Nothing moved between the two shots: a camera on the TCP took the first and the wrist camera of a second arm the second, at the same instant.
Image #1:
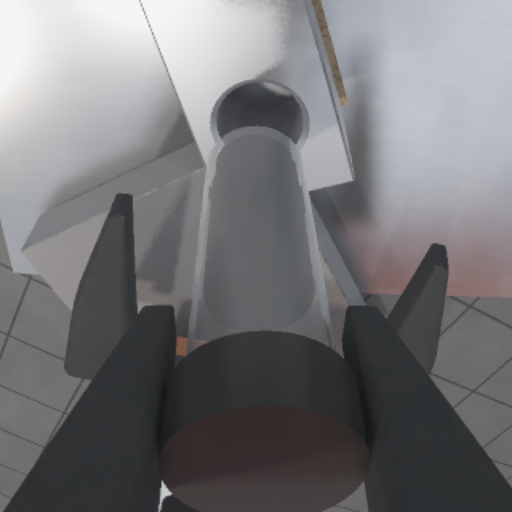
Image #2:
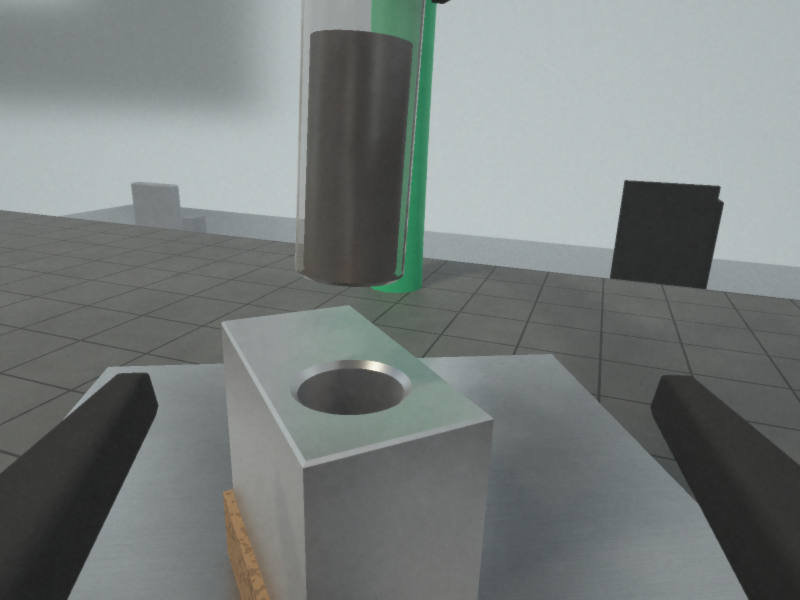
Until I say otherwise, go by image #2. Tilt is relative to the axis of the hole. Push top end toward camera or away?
toward
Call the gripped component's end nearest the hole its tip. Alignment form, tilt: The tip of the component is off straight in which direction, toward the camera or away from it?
The tip is off straight by 2.2° toward the camera.
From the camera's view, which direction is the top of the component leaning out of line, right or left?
Right
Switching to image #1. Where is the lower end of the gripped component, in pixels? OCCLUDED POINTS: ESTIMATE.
(255, 168)
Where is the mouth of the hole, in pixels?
(259, 125)
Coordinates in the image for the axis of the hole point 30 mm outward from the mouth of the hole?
(255, 179)
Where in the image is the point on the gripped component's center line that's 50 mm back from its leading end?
(259, 301)
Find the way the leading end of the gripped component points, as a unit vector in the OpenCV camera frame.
[-0.02, -0.54, 0.84]
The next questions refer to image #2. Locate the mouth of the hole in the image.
(351, 384)
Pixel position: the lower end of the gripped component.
(349, 274)
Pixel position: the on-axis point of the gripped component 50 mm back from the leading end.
(362, 27)
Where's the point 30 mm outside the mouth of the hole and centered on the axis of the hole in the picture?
(351, 259)
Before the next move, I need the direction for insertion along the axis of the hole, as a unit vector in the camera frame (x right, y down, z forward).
[-0.03, 0.95, 0.31]
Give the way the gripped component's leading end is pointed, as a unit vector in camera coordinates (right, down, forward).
[-0.08, 0.96, 0.26]
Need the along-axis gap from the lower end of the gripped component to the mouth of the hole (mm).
26.4 mm
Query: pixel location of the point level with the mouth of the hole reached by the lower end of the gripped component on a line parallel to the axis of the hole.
(349, 383)
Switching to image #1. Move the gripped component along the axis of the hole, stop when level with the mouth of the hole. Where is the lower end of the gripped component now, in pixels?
(258, 122)
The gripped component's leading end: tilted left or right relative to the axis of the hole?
Left
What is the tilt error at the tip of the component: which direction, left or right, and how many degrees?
Left, 2.9°
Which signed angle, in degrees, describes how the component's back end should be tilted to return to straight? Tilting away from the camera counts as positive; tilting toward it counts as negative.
+2.1°
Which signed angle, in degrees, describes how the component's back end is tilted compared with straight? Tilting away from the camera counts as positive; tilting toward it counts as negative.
-2.1°
